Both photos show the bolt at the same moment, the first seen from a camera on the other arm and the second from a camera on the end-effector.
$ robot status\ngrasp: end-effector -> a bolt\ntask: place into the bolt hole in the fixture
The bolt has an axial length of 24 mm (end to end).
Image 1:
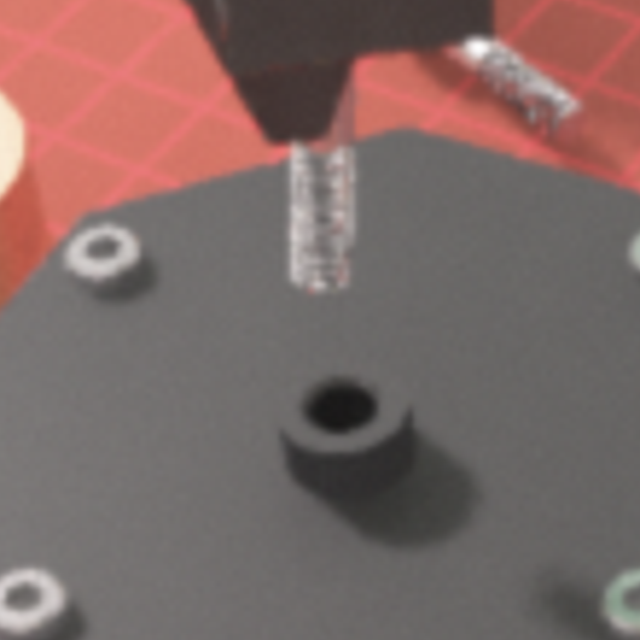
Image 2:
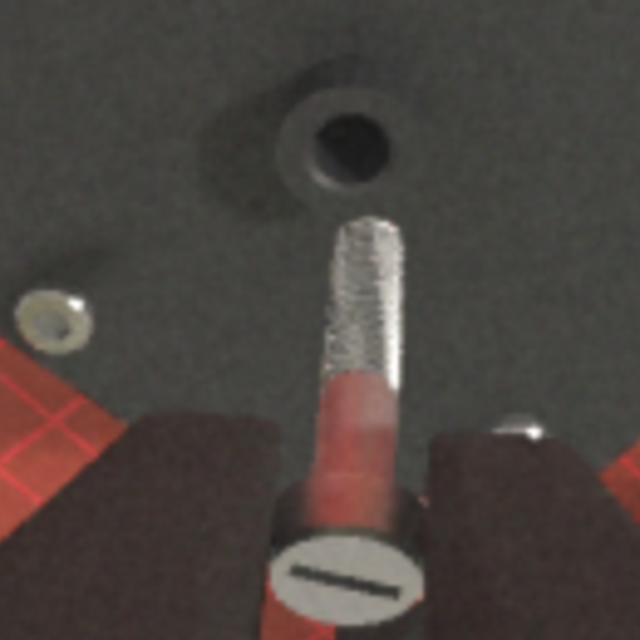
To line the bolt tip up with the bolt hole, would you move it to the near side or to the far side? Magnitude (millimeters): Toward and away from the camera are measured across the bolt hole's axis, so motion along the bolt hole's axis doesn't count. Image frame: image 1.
1.6 mm to the near side
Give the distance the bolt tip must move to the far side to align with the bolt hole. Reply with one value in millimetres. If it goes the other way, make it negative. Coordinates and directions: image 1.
-1.6
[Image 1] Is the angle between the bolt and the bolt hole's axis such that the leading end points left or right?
Left
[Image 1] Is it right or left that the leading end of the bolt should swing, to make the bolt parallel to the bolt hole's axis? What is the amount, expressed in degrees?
9 degrees right
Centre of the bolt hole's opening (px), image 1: (342, 404)
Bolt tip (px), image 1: (319, 276)
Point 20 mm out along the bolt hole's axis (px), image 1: (302, 184)
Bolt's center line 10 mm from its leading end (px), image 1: (324, 159)
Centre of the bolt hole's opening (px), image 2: (350, 154)
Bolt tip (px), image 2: (369, 243)
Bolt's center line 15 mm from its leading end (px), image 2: (356, 438)
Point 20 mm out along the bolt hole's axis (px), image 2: (332, 333)
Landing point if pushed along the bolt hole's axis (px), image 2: (375, 157)
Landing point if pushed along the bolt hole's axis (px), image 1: (340, 388)
